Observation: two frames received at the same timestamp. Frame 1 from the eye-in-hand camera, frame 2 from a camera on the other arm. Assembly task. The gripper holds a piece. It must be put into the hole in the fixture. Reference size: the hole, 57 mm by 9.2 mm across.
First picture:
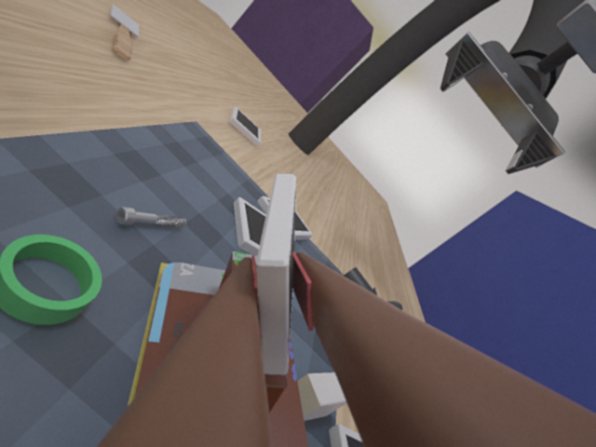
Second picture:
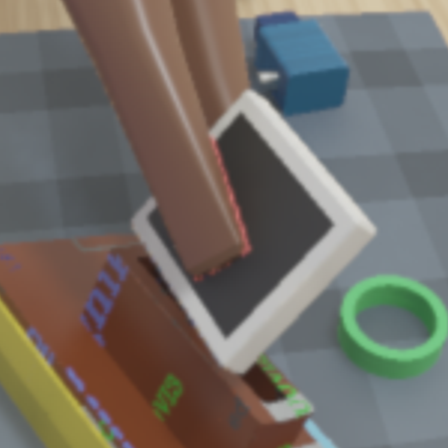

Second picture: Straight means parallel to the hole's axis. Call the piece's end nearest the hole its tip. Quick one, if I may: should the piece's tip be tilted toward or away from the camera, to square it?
Away

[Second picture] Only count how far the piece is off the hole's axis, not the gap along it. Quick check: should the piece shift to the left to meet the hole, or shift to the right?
It should shift to the right.

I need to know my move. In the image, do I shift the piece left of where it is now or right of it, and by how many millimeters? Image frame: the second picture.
Right of it, 9.8 mm

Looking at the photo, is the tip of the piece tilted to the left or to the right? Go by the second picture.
To the left.

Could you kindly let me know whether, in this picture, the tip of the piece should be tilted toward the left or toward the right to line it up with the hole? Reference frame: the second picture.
The tip should be tilted toward the right.

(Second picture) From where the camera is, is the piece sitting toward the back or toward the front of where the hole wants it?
front

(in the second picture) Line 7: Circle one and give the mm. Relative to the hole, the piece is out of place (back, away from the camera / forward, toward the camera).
Forward, toward the camera, 3.1 mm
